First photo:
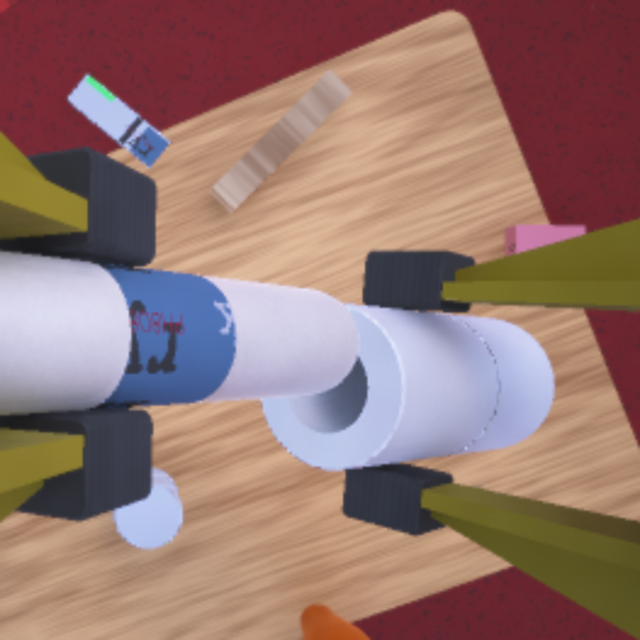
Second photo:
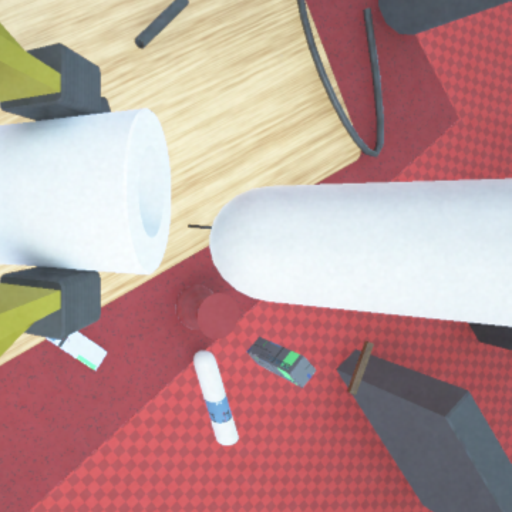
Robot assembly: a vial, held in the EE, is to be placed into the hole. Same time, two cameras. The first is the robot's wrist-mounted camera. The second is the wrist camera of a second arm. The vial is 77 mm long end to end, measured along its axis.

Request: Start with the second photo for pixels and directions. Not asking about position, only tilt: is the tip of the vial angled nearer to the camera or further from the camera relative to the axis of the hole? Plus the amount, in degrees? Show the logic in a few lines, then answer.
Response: If it were straight, the vial would be seen about 82° from end-on
It's seen about 77° from end-on
Its back end leans 82 - 77 = 5° nearer to the camera, so its tip points further from the camera
So: Further, 5°
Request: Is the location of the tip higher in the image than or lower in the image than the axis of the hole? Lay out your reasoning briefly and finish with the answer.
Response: Tip at (212, 241), hole at (152, 191)
Gap along the axis ≈ 11.9 mm
Pushed straight in, it lands at (140, 238)
Its miss has a component of 47.0 px toward the bottom of the picture
Scale that way ≈ 5.48 px/mm
Offset = 47.0 / 5.48 = 8.6 mm
So: Lower
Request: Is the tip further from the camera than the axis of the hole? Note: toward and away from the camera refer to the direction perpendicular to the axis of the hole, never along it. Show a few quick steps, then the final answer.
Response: The second photo: tip at (212, 241), hole at (152, 191)
The first photo: tip at (328, 343), hole at (324, 386)
Let g be the gap along the axis, d the offset away from the second photo's camera, and s the offset downward in the second photo
s ≈ 8.6 mm
In the second photo it looks 9.3 mm out along the axis: 0.96 g + 0.26 d - 0.01 s = 9.3
In the first photo it looks -0.9 mm out along the axis: 0.56 g + 0.82 d - 0.13 s = -0.9
Solving: g = 11.9 mm, d = -7.9 mm
So: No
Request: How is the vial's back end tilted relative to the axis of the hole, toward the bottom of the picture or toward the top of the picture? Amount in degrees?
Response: 0°
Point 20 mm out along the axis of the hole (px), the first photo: (255, 387)
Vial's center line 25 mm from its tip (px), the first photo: (241, 340)
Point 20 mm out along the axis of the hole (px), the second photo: (269, 189)
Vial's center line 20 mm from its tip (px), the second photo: (365, 246)
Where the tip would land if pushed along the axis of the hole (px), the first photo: (368, 344)
